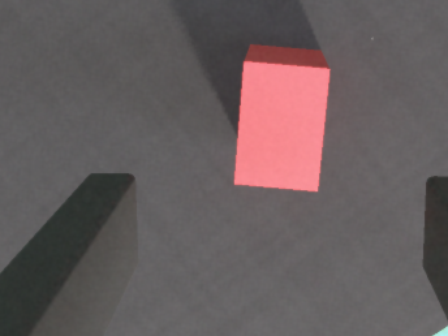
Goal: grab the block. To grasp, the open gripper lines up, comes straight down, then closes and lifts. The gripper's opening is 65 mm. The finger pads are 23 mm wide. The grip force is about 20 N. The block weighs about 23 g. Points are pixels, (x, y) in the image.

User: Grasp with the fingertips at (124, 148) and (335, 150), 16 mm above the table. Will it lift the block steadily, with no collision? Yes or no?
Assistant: Yes
